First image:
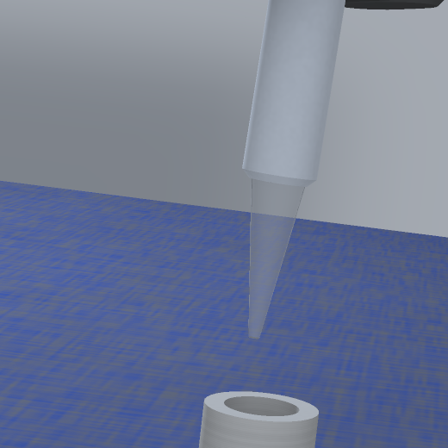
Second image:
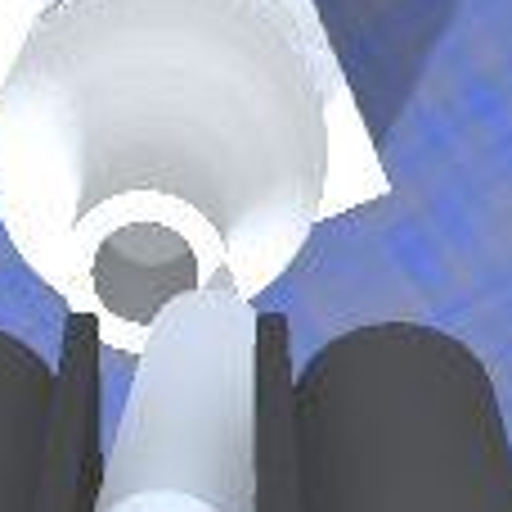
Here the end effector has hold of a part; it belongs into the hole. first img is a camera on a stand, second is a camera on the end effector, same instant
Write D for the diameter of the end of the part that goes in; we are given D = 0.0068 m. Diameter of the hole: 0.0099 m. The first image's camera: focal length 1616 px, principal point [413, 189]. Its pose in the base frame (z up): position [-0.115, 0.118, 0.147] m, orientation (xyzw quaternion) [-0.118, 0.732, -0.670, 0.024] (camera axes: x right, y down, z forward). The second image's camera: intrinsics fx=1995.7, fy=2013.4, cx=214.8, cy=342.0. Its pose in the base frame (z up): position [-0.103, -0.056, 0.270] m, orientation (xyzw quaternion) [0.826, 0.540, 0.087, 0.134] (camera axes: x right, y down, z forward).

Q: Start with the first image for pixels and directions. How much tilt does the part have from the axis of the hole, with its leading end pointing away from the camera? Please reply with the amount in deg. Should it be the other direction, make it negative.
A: -3
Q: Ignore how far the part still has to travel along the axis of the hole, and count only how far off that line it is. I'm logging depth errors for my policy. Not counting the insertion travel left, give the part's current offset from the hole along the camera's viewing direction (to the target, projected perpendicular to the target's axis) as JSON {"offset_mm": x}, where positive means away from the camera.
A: {"offset_mm": -7.6}
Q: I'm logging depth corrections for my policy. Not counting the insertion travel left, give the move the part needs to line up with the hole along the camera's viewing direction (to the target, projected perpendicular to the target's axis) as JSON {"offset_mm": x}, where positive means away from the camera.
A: {"offset_mm": 7.6}
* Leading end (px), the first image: [253, 337]
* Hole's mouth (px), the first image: [261, 406]
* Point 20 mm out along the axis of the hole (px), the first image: [279, 256]
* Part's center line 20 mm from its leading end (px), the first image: [278, 180]
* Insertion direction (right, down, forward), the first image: [-0.12, 0.99, 0.10]
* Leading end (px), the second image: [223, 270]
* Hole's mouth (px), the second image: [145, 273]
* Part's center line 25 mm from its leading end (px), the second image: [204, 366]
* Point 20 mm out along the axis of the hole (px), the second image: [136, 343]
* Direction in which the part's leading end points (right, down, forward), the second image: [0.06, -0.31, 0.95]
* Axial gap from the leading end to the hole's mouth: 10.5 mm
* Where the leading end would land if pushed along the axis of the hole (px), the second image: [223, 238]
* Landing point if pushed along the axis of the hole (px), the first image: [244, 418]
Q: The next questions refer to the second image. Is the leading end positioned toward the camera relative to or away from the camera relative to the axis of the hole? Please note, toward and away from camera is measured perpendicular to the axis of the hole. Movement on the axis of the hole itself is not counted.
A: Toward
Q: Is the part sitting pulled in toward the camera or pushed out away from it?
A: Pulled in toward the camera, 3.7 mm.
